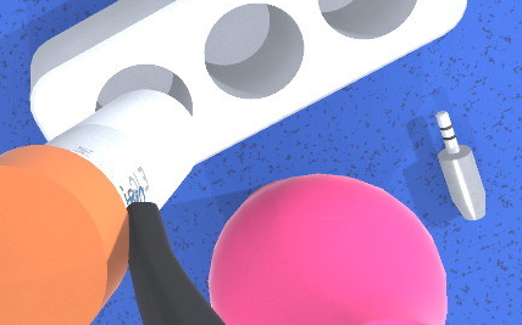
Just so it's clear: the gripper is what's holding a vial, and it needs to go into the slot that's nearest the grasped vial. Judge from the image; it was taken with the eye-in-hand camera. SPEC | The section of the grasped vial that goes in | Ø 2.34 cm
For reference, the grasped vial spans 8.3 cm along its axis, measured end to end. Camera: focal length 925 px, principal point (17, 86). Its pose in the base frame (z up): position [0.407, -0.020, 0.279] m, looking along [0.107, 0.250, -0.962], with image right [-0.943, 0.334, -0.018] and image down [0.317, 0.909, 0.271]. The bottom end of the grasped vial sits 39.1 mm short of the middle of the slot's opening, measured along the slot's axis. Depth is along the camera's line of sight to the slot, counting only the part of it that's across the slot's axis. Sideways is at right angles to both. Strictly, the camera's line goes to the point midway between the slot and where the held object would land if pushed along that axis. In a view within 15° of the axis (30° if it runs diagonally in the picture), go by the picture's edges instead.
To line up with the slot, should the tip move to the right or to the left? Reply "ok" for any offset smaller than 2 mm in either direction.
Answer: ok

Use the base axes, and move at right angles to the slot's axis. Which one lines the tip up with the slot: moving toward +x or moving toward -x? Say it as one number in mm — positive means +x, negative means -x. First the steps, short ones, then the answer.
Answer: Move to the right ≈ 1.5 mm, along [-1.00, -0.03, 0.00]
Move further from the camera ≈ 6.3 mm, along [-0.03, 1.00, 0.00]
x: 1.5 × -1.0 + 6.3 × -0.03 = -1.7 mm
=> -1.7

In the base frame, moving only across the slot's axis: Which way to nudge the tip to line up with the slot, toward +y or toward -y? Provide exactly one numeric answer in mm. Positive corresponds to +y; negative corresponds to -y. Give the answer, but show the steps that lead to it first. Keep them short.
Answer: Move to the right ≈ 1.5 mm, along [-1.00, -0.03, 0.00]
Move further from the camera ≈ 6.3 mm, along [-0.03, 1.00, 0.00]
y: 1.5 × -0.03 + 6.3 × 1.0 = 6.3 mm
=> 6.3

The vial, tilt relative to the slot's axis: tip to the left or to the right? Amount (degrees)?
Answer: 17° right

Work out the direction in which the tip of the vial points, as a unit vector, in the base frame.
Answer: [-0.29, 0.21, -0.93]

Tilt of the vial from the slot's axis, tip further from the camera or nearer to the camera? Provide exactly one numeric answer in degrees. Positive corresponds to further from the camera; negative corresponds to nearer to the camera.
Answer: 13

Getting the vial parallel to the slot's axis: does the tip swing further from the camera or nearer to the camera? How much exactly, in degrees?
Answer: 13° nearer

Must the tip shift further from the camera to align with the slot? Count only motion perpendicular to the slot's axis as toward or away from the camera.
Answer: Yes

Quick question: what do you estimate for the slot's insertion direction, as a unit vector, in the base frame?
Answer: [0.00, 0.00, -1.00]
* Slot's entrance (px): (144, 111)
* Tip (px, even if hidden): (147, 139)
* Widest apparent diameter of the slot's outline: 98 px
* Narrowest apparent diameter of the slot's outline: 92 px
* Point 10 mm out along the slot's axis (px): (148, 122)
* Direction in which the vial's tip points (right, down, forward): [0.36, -0.16, 0.92]
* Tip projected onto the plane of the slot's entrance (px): (130, 92)
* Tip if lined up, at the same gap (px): (163, 161)
